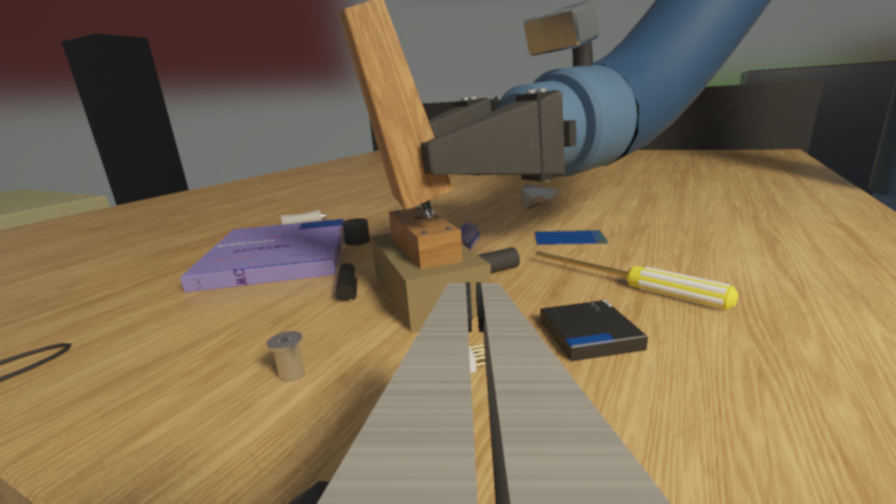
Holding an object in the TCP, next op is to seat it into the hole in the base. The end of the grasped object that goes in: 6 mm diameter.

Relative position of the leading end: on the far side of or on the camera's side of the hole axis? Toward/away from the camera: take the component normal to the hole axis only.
camera's side
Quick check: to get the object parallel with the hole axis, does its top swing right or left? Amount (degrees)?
13° right
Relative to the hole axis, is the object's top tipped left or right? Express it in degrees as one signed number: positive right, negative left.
-13
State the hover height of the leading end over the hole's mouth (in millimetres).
9
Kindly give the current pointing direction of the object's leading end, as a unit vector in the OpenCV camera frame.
[0.26, 0.82, 0.51]
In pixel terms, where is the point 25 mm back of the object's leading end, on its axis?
[417, 177]
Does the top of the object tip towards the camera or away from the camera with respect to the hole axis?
towards
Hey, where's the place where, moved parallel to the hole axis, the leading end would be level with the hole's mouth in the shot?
[430, 229]
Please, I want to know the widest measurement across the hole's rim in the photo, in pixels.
11
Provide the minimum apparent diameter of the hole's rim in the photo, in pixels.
3
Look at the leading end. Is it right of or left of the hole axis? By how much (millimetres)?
7 mm right
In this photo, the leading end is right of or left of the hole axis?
right
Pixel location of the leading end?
[429, 215]
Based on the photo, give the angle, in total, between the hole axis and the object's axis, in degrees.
16
